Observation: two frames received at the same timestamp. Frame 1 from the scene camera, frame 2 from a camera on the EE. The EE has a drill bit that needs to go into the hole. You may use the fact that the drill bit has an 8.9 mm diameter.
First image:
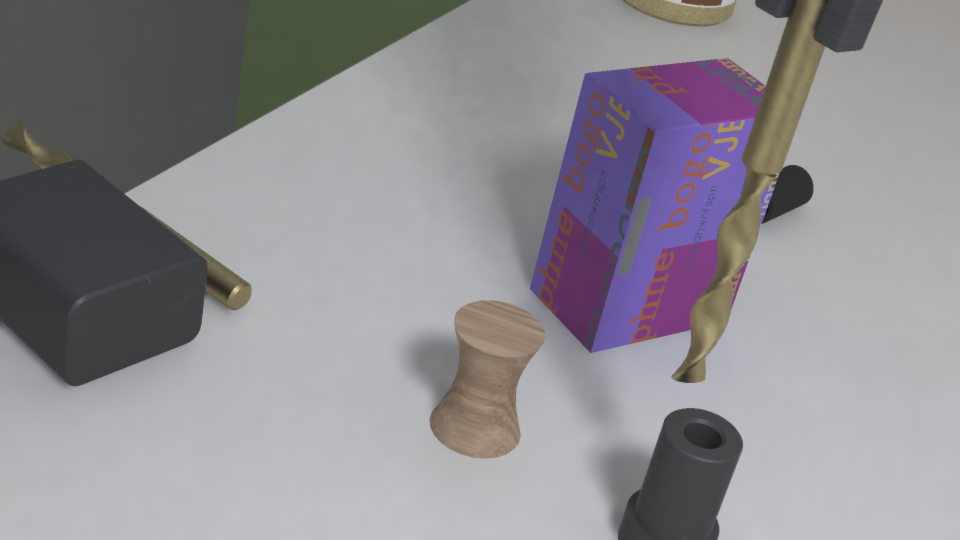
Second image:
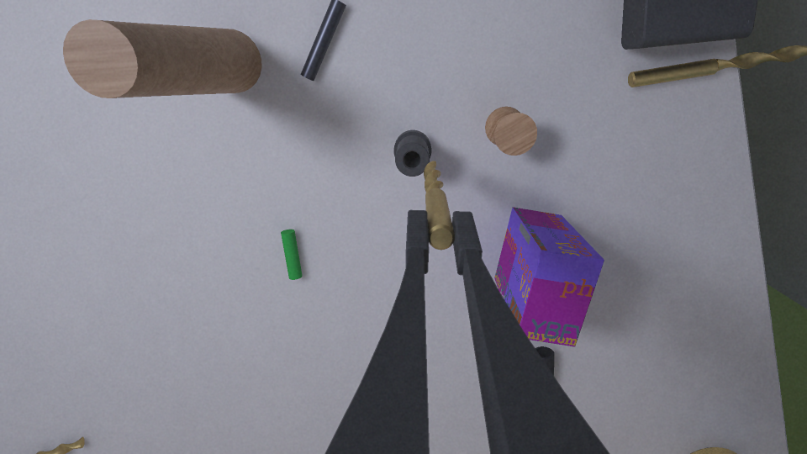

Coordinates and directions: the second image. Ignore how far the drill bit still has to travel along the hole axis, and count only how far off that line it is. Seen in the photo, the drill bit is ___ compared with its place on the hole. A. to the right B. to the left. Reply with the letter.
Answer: A

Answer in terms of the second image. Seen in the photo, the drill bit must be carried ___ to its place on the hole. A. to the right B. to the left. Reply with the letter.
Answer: B

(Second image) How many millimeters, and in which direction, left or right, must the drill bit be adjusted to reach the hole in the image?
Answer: 10.5 mm, left

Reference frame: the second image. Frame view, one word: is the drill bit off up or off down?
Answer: down

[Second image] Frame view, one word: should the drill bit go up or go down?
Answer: up
